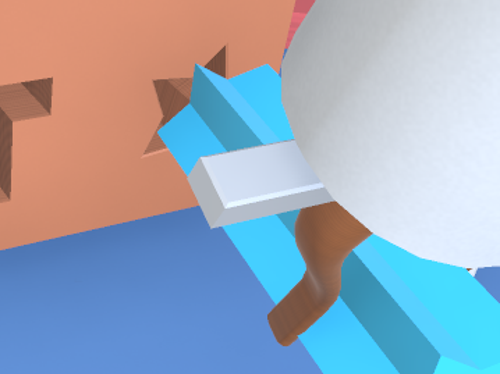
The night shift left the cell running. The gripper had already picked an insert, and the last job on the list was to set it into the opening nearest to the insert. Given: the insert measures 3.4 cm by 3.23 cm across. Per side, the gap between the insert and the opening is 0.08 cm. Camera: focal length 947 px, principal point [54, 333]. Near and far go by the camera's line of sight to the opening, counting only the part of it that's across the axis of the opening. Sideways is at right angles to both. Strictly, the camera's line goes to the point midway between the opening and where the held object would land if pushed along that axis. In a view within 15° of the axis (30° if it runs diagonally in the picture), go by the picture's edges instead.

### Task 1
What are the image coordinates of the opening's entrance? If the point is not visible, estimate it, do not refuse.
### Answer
[197, 110]
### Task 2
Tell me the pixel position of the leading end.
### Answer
[218, 113]
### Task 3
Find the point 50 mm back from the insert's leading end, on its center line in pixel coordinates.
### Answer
[300, 214]
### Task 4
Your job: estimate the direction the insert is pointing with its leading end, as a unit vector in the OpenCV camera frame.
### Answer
[-0.26, -0.64, 0.72]
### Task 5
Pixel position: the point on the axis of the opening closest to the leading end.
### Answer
[215, 126]
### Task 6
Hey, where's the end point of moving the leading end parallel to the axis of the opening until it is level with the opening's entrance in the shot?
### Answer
[200, 97]
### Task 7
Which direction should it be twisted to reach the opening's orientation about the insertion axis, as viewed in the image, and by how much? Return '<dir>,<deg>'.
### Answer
counterclockwise,23
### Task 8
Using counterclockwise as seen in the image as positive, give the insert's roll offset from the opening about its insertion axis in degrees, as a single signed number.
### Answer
-23
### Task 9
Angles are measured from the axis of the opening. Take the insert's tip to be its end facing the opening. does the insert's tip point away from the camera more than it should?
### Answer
yes
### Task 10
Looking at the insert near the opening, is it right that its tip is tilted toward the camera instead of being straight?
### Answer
No
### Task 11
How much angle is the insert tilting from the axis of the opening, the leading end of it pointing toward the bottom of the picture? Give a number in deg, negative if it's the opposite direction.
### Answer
-6
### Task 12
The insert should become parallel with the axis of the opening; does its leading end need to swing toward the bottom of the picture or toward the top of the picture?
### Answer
down
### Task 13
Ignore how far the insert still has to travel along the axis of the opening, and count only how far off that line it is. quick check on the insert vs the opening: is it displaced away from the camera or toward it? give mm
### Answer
toward the camera, 2.5 mm
